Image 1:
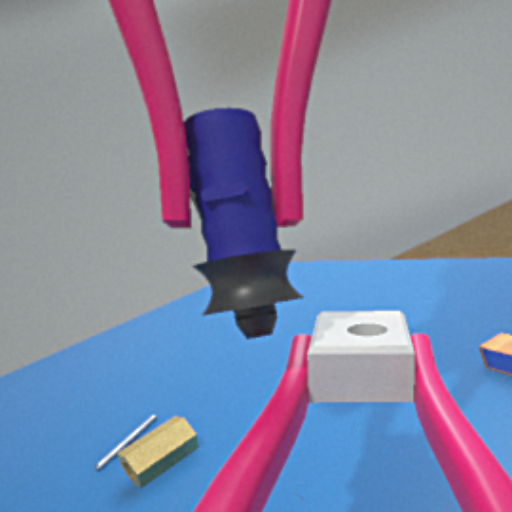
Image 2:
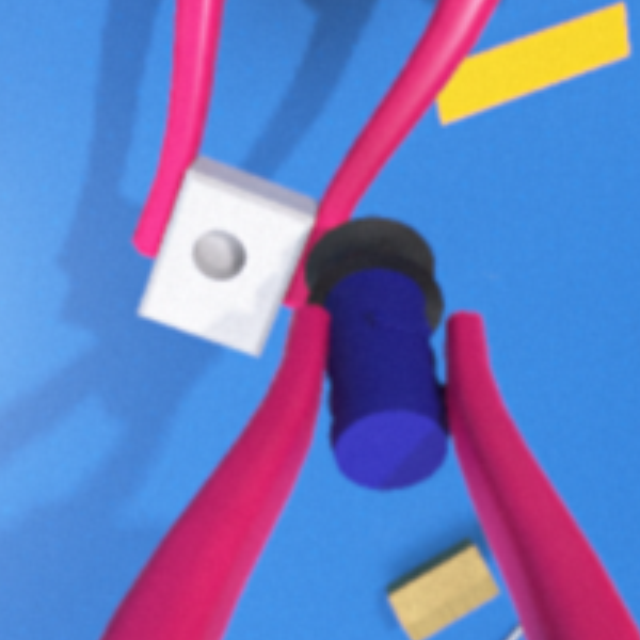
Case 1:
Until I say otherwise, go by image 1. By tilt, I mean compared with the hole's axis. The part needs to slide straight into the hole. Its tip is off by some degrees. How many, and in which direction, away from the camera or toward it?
14 degrees, toward the camera.
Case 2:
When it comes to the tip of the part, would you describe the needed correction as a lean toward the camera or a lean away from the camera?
Away
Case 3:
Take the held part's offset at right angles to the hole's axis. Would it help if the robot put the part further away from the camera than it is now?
Yes
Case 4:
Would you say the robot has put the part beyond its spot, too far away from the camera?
No
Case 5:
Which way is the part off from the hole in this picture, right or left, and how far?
Left, 30.3 mm
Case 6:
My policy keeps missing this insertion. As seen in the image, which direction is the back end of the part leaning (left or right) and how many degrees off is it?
Left, 8 degrees
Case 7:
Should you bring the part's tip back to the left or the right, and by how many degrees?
The left, 8°
